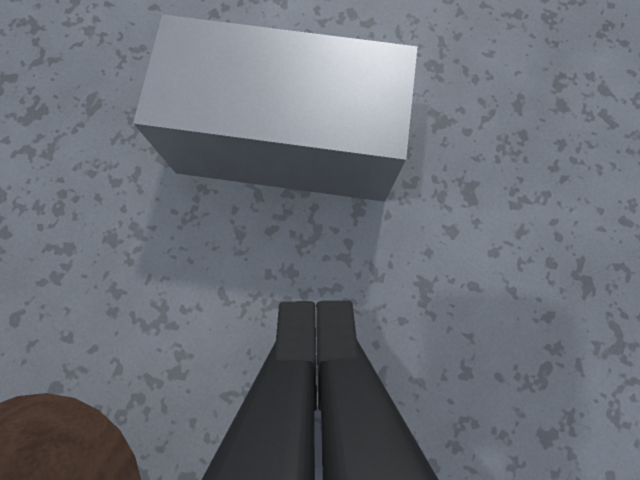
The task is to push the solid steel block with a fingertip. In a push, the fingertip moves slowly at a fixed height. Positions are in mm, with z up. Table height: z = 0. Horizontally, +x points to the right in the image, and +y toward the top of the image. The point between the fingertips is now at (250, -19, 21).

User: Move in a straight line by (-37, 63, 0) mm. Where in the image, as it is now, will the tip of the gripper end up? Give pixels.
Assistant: (183, 92)

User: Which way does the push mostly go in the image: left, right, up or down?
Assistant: up

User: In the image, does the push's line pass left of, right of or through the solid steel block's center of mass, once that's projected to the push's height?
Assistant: Left of it

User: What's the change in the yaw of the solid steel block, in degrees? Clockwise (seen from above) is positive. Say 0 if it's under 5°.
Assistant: 31
